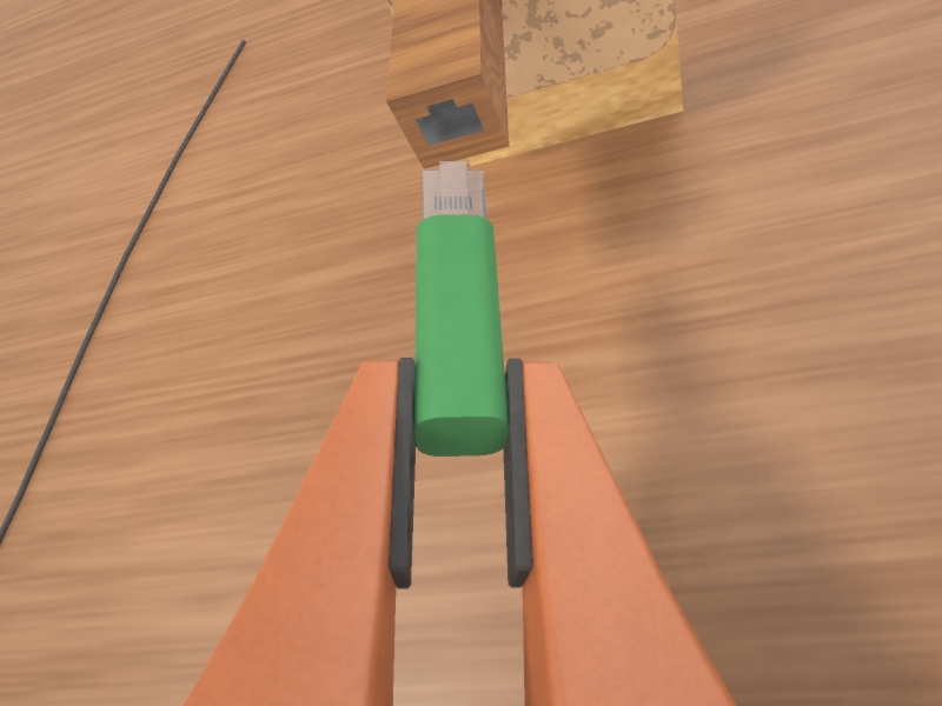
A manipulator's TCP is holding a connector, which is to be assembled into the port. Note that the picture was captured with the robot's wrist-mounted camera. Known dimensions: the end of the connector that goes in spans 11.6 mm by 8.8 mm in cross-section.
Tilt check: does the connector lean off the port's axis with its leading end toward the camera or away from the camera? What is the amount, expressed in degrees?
away, 3°
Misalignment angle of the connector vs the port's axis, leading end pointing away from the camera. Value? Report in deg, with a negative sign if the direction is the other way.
3
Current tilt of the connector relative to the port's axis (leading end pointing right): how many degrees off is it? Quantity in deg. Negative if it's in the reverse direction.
-2
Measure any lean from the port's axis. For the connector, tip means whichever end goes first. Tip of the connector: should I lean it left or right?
Right.
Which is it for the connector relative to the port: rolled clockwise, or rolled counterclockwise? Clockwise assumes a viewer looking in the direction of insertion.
clockwise
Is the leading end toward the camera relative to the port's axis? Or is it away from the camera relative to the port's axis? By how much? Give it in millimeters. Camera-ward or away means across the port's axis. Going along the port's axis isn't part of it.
away, 1.9 mm
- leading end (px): (453,182)
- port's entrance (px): (450,125)
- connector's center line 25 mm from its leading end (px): (456,282)
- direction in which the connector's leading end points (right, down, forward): [-0.05, -0.84, 0.54]
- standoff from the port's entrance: 13.9 mm
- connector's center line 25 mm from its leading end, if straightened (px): (452,287)
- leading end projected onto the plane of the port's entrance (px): (453,132)
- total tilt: 3°
